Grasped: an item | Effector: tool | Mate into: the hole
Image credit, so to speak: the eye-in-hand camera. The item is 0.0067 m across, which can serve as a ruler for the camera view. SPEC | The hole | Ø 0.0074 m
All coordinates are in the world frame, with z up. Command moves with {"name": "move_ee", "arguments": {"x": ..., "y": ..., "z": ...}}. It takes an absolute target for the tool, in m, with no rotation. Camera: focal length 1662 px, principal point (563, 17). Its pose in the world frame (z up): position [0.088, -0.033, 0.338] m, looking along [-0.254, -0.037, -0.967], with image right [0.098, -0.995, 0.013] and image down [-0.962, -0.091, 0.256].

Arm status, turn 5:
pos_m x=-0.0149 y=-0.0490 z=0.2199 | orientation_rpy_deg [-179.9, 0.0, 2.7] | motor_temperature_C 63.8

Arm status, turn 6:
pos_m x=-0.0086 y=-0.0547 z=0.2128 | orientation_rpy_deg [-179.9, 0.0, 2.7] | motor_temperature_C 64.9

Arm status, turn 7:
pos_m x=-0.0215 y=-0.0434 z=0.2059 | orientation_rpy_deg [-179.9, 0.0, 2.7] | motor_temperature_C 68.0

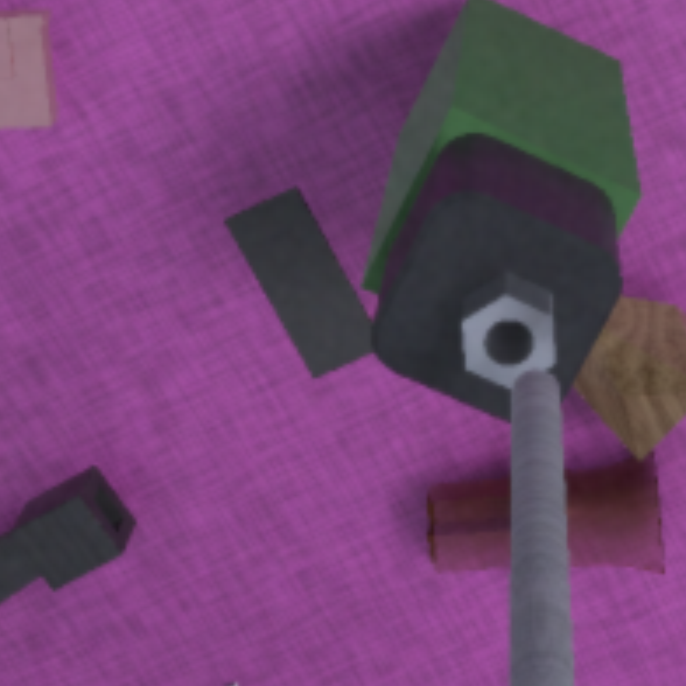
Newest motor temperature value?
68.0 C
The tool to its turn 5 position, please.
{"name": "move_ee", "arguments": {"x": -0.0149, "y": -0.0490, "z": 0.2199}}
